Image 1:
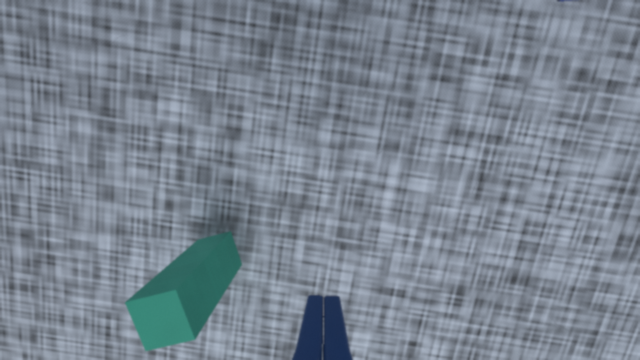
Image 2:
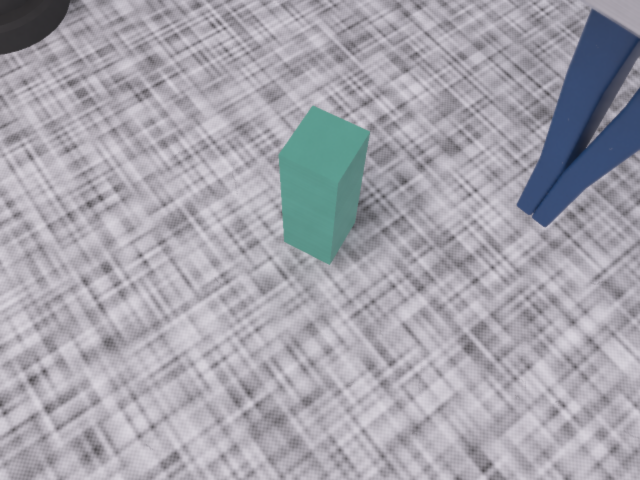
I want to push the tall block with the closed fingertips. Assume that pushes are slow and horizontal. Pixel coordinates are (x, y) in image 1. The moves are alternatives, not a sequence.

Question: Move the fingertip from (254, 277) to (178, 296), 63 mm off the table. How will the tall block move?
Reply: It starts to tip over.

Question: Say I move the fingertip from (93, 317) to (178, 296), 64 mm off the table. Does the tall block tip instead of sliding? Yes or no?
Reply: Yes
